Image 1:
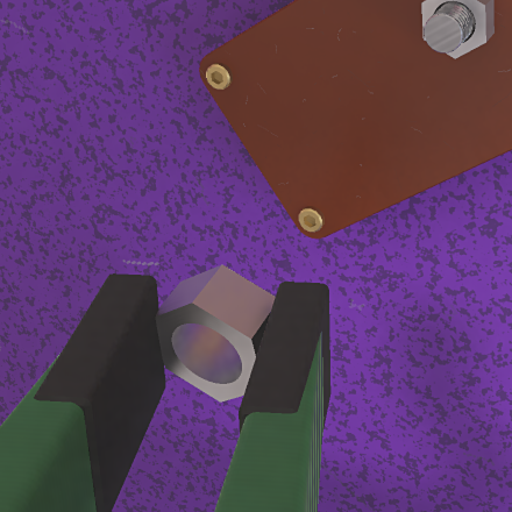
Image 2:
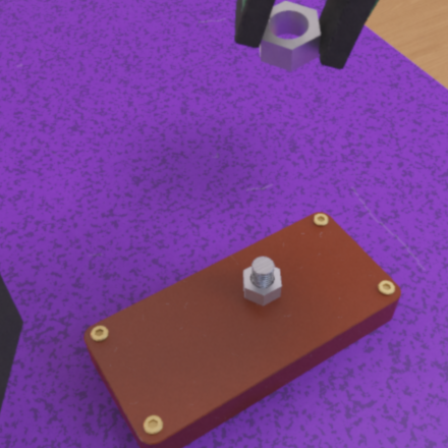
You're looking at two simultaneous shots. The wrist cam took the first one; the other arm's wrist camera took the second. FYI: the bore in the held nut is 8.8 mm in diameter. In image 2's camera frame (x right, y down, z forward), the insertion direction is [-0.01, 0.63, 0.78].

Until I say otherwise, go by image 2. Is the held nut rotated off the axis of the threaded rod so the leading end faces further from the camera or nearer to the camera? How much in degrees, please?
further, 11°

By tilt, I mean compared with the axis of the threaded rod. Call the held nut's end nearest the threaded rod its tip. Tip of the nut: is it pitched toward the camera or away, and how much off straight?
Away, 11°

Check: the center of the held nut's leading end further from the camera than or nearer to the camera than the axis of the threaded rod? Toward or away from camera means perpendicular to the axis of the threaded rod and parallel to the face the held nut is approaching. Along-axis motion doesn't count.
nearer

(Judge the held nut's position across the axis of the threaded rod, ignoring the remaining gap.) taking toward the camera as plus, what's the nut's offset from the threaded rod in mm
+6.1 mm

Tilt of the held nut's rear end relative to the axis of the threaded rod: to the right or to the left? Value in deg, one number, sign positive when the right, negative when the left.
-2

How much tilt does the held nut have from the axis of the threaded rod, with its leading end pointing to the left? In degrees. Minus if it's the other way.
-2

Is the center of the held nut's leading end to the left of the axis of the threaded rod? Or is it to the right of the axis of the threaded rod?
right

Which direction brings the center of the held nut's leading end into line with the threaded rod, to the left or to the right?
left
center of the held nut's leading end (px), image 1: [236, 313]
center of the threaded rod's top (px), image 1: [442, 34]
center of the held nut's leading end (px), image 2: [288, 48]
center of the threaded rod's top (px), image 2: [263, 265]
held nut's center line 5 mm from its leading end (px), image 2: [288, 31]
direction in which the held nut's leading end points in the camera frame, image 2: [0.04, 0.47, 0.88]
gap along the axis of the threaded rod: 89.8 mm
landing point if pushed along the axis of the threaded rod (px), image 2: [270, 280]
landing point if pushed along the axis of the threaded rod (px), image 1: [453, 66]

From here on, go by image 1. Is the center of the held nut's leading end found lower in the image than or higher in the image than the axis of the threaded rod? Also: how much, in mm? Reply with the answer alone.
lower, 6.3 mm
